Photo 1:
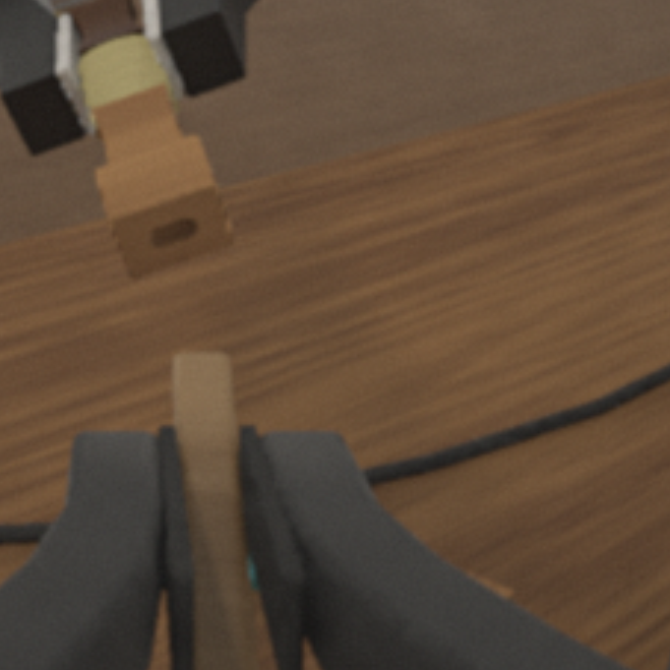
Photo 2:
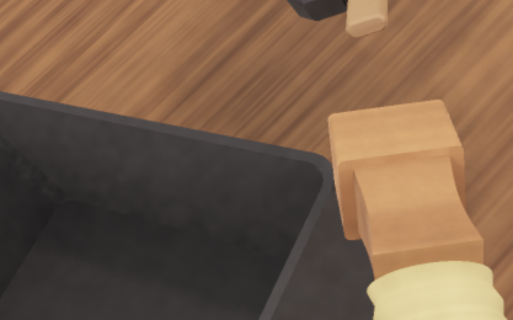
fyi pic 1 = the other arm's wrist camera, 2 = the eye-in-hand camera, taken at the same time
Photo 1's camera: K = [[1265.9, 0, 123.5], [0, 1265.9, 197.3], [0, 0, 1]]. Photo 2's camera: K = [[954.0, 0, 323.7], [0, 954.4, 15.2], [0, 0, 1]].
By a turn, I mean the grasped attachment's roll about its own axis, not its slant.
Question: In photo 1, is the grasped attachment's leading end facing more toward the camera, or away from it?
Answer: Toward
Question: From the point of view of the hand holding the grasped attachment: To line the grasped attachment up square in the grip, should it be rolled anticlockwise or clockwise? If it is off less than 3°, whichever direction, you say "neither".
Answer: Clockwise
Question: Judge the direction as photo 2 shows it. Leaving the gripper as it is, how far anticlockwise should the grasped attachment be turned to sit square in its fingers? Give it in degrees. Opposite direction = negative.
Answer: -5
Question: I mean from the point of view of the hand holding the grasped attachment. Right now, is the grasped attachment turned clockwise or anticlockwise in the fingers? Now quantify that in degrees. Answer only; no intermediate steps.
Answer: Anticlockwise, 5°
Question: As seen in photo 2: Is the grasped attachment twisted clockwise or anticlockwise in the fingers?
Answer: Anticlockwise
